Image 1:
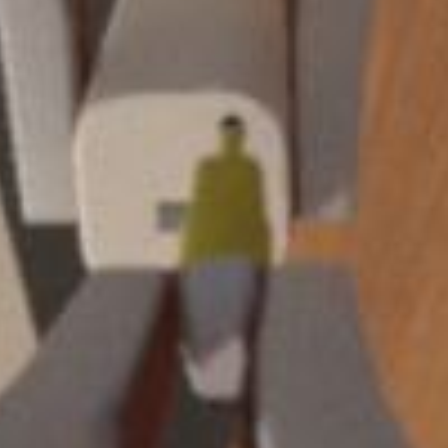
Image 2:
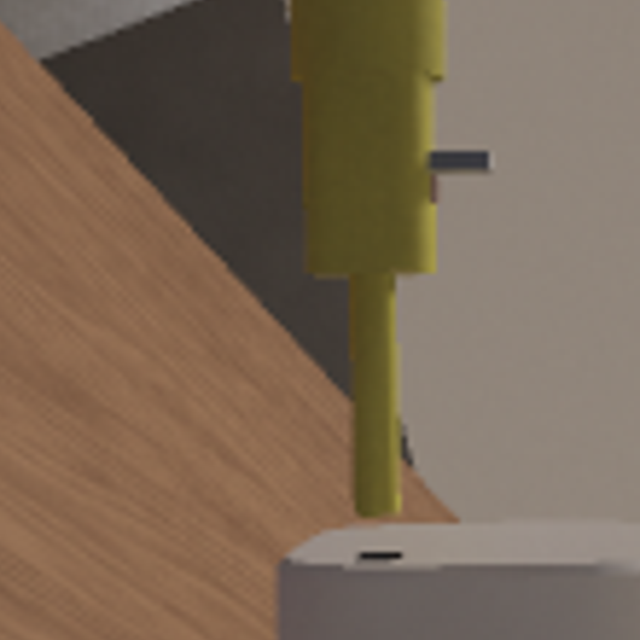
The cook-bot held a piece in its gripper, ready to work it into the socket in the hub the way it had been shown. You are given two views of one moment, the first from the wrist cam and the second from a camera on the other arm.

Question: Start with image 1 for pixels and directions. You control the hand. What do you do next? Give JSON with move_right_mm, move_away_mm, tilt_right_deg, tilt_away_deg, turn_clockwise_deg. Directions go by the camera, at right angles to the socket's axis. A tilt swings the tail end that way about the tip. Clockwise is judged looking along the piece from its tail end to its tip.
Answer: {"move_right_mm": 0.0, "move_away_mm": 0.0, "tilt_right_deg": 0, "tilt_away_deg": 0, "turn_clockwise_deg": 0}
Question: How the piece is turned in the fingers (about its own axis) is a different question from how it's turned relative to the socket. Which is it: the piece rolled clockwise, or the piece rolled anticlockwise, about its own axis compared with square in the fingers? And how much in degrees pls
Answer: Hard to tell from this view: probably between 10.0 degrees clockwise and 21.0 degrees anticlockwise. I'd look again from closer, or from another side.
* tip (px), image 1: (232, 141)
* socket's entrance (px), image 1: (232, 132)
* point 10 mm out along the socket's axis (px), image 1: (230, 163)
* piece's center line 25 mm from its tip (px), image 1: (227, 226)
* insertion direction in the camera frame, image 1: [-0.04, -0.35, 0.94]
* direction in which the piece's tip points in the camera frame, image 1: [-0.04, -0.35, 0.94]
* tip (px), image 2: (377, 513)
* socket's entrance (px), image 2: (377, 556)
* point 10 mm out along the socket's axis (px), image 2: (374, 399)
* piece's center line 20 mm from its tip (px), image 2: (370, 196)
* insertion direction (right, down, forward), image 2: [0.01, 1.00, 0.06]
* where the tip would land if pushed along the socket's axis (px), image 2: (378, 556)
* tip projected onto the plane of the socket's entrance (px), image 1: (232, 132)
